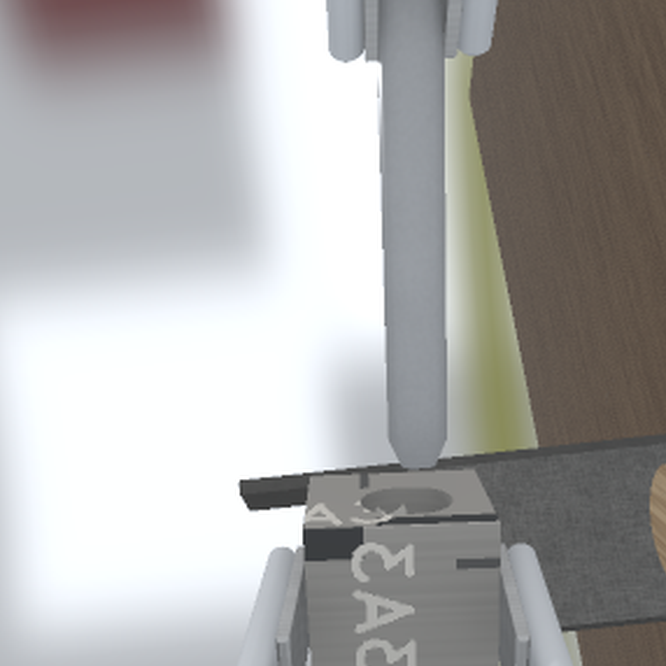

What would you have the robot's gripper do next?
It's lined up and straight, so slide it straight in.

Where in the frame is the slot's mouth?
(406, 500)

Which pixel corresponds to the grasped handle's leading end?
(418, 464)

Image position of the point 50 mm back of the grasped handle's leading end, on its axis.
(411, 92)

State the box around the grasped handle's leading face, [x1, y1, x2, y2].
[400, 460, 435, 468]

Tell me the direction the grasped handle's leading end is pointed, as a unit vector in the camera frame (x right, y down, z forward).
[0.05, 0.96, 0.29]

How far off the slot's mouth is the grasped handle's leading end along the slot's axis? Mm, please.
5.5 mm

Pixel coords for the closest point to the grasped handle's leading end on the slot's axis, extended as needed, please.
(405, 464)

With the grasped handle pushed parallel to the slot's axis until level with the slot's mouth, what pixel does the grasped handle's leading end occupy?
(418, 500)

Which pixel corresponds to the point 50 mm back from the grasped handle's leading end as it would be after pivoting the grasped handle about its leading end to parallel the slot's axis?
(411, 92)
